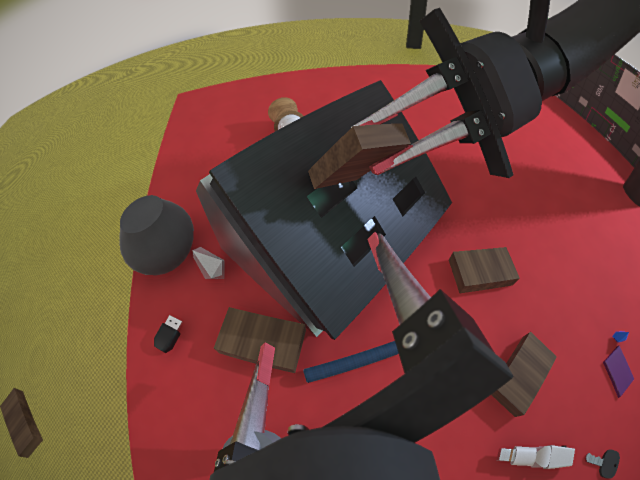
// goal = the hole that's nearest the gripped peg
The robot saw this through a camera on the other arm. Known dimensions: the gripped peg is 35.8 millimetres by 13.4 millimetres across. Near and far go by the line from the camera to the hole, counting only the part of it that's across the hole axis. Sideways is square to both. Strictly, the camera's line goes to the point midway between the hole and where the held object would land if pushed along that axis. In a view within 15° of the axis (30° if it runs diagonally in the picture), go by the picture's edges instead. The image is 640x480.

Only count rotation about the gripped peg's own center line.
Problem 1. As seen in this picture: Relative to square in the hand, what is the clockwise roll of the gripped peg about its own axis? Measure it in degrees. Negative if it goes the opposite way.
21
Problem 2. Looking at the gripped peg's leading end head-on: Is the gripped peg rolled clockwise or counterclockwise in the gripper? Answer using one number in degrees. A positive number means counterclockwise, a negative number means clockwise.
21
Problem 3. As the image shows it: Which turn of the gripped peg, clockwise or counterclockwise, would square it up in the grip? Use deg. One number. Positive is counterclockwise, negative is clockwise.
21
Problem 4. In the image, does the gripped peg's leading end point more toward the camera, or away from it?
away
